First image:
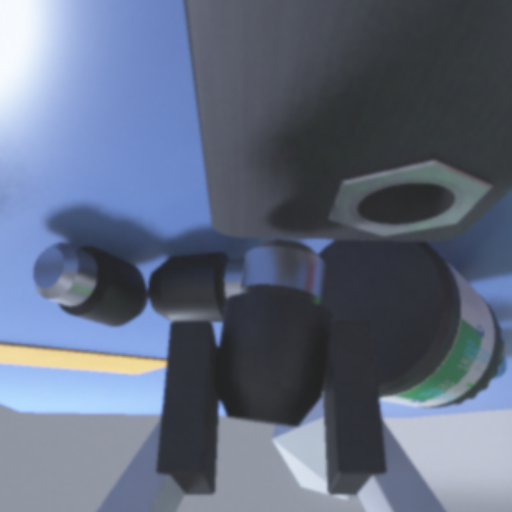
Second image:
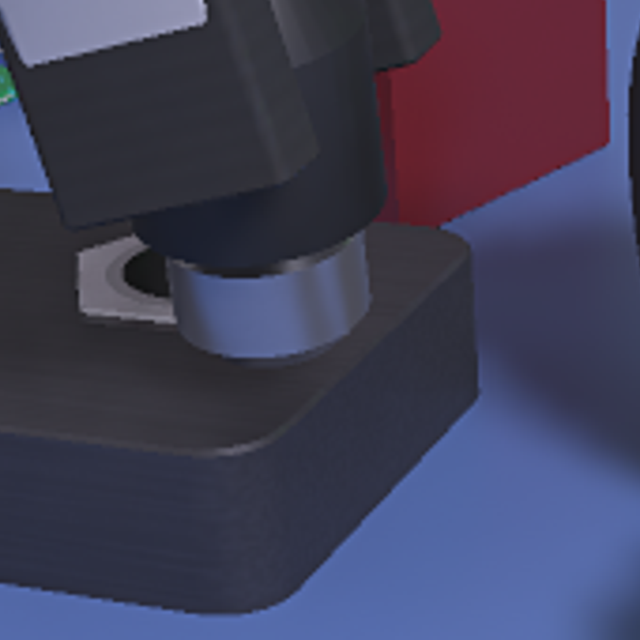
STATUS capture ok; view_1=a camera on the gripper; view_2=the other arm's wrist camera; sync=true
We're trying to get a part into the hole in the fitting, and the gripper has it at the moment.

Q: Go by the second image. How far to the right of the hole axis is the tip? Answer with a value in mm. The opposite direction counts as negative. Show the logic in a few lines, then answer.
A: Tip at [275, 332], hole at [213, 266]
Gap along the axis ≈ 3.5 mm
Pushed straight in, it lands at [278, 365]
Its miss has a component of 55.9 px right
Scale that way ≈ 10.09 px/mm
Offset = 55.9 / 10.09 = 5.5 mm
=> 5.5
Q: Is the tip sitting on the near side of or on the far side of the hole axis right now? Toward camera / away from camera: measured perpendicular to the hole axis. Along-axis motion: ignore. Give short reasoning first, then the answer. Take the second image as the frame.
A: The second image: tip at [275, 332], hole at [213, 266]
The first image: tip at [287, 250], hole at [405, 205]
Let g be the gap along the axis, d the offset away from the second image's camera, and s the offset to the right in the second image
s ≈ 5.5 mm
In the second image it looks -6.7 mm out along the axis: 0.93 g + 0.36 d = -6.7
In the first image it looks -26.7 mm across the axis (right is positive): 0.99 d + 0.14 s = -26.7
Solving: g = 3.5 mm, d = -27.7 mm
=> near side
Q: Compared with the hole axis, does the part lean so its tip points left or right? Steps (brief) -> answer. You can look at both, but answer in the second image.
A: Tip at [275, 332]
10 mm back along its center line: [263, 240]
If it were straight, that would be at [267, 234]
The difference has a component of 5.4 px left
At about 10.71 px/mm, that's 5.4 / 10.71 = 0.5 mm
Its tail end leans asin(0.5 / 10) = 3° that way, so its tip points right
=> right
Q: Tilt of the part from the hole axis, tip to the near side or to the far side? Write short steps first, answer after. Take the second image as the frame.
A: Tip at [275, 332]
10 mm back along its center line: [263, 240]
If it were straight, that would be at [267, 234]
The difference has a component of 5.0 px to the near side
At about 3.76 px/mm, that's 5.0 / 3.76 = 1.3 mm
Its tail end leans asin(1.3 / 10) = 7° that way, so its tip points to the far side
=> far side
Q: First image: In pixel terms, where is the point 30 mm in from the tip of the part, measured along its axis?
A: [268, 378]
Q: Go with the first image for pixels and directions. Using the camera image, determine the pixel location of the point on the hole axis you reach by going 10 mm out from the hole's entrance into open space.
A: [407, 252]
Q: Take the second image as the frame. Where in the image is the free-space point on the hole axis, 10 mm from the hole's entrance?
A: [206, 175]
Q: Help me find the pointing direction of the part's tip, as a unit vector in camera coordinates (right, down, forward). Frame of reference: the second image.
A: [0.15, 0.87, 0.47]
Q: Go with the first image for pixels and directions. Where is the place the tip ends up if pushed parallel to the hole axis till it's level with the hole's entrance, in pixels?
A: [287, 236]
